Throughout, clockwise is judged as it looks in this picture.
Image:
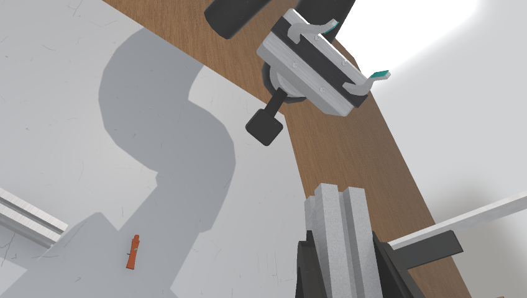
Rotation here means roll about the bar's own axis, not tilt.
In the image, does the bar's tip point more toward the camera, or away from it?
Away

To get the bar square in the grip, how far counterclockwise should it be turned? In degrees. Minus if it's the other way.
+14

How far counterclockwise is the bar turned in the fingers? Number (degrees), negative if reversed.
-14
